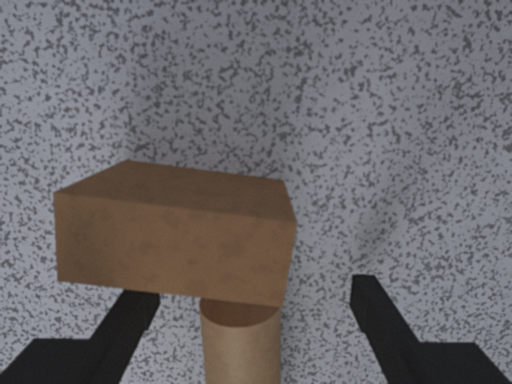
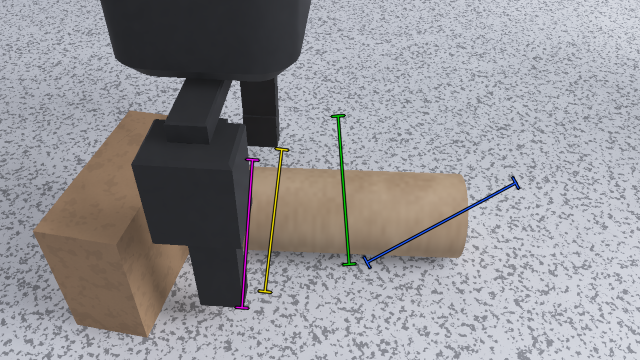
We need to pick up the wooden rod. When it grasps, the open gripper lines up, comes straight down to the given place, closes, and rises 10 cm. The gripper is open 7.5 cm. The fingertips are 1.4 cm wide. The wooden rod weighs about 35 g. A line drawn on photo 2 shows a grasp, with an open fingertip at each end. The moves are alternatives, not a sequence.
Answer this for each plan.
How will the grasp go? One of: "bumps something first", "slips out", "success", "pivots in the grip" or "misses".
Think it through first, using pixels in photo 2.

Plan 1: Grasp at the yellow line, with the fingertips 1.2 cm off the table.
Open fingertips: [264, 291] and [281, 149]
Way in: clear.
The fingers overlap it by 1.9 cm from their tips.
Width at the pads: 3.1 cm
Once gripped, the pads press on it head-on.
Weight: about 35 g
Center of mass: [352, 211], 2.9 cm horizontally from the middle of where it's gripped
The pads can hold that.
Answer: success

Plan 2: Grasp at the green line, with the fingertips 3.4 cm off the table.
Open fingertips: [338, 116] and [349, 264]
Way in: clear.
Between the pads: nothing. They close 0.4 cm short of it.
Answer: misses
